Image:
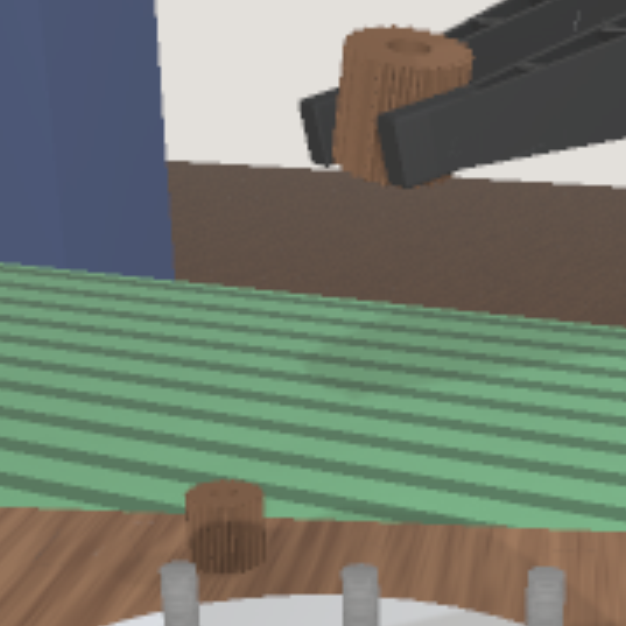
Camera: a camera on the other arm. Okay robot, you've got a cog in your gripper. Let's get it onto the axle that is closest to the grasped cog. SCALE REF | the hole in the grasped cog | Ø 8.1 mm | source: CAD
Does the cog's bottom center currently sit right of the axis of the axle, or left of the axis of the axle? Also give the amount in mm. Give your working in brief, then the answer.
Bottom at (393, 162), axle at (360, 571)
Gap along the axis ≈ 84.0 mm
Pushed straight on, it lands at (395, 573)
Its miss has a component of 35.8 px right
Scale that way ≈ 4.72 px/mm
Offset = 35.8 / 4.72 = 7.6 mm
Answer: right, 7.6 mm
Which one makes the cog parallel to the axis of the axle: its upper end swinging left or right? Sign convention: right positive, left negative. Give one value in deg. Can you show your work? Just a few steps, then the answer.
Bottom at (393, 162)
20 mm back along its center line: (407, 54)
If it were straight, that would be at (392, 48)
The difference has a component of 14.5 px right
At about 5.56 px/mm, that's 14.5 / 5.56 = 2.6 mm
Its upper end leans asin(2.6 / 20) = 7° that way, so its bottom points left
Answer: -7
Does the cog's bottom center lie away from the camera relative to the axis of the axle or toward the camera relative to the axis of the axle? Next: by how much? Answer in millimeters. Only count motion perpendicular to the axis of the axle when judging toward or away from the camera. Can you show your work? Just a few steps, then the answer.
Bottom at (393, 162), axle at (360, 571)
Gap along the axis ≈ 84.0 mm
Pushed straight on, it lands at (395, 573)
Its miss has a component of 2.4 px toward the camera
Scale that way ≈ 1.9 px/mm
Offset = 2.4 / 1.9 = 1.3 mm
Answer: toward, 1.3 mm
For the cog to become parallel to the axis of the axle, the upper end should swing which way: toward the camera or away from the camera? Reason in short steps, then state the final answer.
If it were straight, the cog would be seen about 82° from end-on
It's seen about 68° from end-on
Its upper end leans 82 - 68 = 14° toward the camera, so its bottom points away from the camera
Answer: away
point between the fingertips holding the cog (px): (349, 143)
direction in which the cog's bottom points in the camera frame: [-0.10, 0.78, 0.62]
